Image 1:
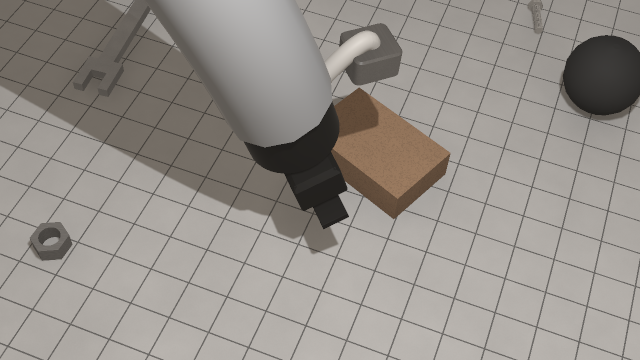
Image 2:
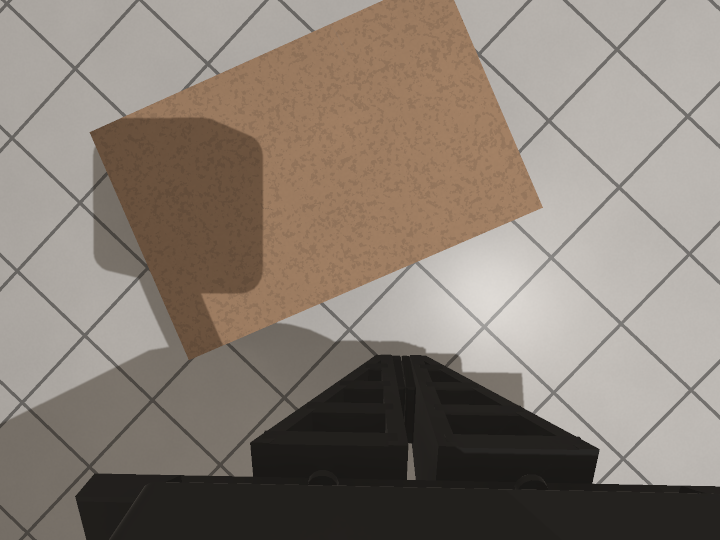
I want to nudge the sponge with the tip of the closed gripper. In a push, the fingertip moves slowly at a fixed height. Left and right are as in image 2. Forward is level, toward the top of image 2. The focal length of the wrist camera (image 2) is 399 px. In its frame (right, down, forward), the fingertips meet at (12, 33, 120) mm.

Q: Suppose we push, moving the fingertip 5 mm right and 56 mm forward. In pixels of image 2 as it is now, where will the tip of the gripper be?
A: (418, 193)

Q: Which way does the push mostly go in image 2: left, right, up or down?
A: up

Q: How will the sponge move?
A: It slides, and turns counterclockwise by about 25° (seen from above).

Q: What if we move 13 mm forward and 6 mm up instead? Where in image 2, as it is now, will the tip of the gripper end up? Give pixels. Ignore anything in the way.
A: (401, 341)

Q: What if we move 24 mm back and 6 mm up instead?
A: (401, 469)
